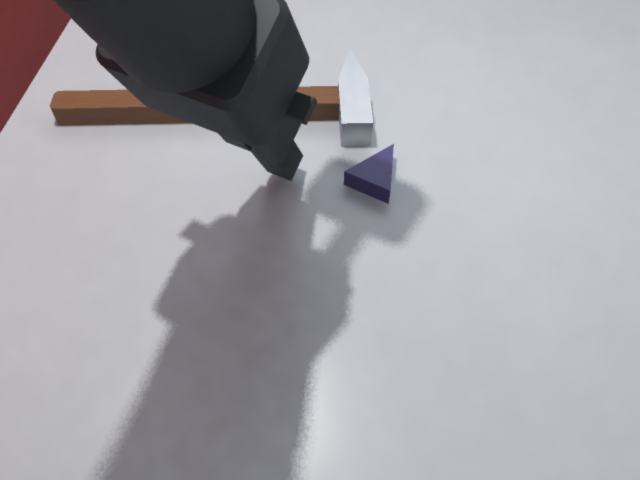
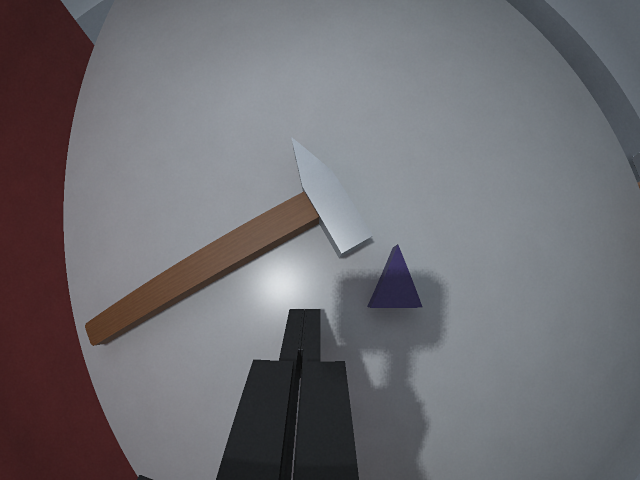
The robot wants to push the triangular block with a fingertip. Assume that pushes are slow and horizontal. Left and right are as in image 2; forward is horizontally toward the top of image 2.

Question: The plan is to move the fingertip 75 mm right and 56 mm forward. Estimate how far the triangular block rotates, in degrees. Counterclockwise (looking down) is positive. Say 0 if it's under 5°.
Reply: -21

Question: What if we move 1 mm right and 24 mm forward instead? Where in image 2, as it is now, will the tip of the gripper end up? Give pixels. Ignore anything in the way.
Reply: (306, 286)
